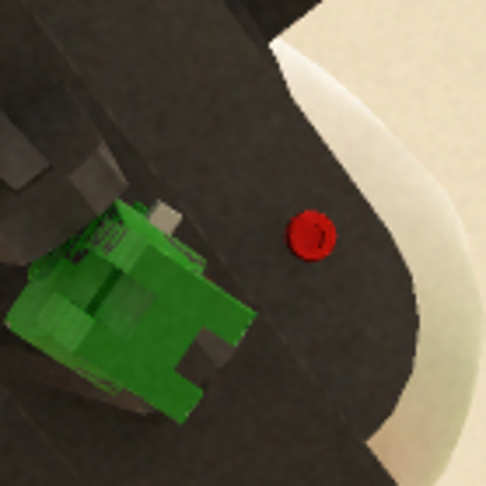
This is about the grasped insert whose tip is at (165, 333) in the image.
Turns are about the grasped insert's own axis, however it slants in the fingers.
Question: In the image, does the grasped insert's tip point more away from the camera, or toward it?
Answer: toward

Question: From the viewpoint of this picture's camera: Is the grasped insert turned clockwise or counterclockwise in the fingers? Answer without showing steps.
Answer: counterclockwise
